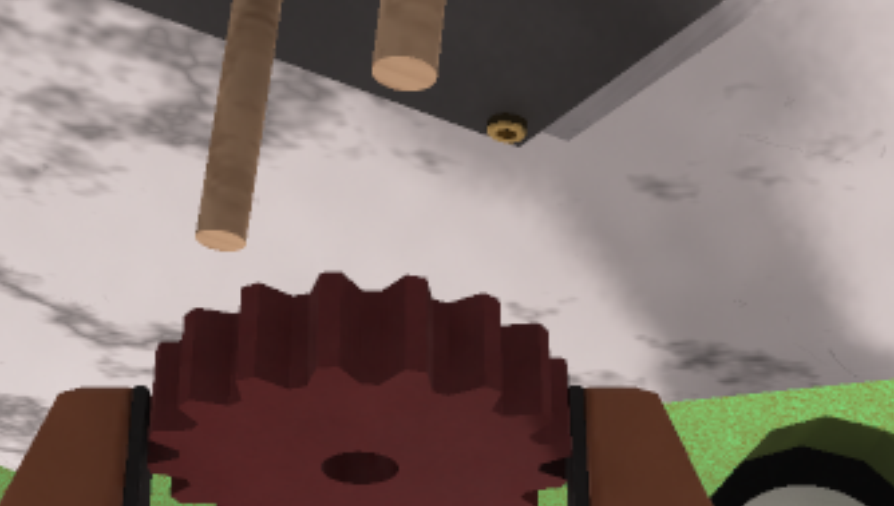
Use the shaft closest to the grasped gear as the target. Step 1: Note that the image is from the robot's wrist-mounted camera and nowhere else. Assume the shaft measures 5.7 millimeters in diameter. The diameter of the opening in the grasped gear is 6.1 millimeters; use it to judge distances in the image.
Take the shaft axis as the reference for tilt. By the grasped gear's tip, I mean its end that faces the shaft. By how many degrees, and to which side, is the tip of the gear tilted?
5.1° to the left

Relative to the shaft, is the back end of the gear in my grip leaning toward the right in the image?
Yes

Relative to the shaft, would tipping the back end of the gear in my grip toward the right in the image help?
No

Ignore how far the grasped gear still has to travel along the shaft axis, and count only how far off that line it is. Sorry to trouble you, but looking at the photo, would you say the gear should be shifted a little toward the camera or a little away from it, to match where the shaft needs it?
away

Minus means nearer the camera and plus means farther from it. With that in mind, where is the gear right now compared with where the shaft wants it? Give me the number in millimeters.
-1.2 mm

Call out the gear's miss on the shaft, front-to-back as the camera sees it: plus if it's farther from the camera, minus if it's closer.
-1.2 mm

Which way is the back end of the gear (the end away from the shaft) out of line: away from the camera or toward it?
Toward it

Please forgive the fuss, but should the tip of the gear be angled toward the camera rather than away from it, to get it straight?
Yes

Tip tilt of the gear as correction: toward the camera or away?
As correction, the tip should be tilted 9.1° toward the camera.
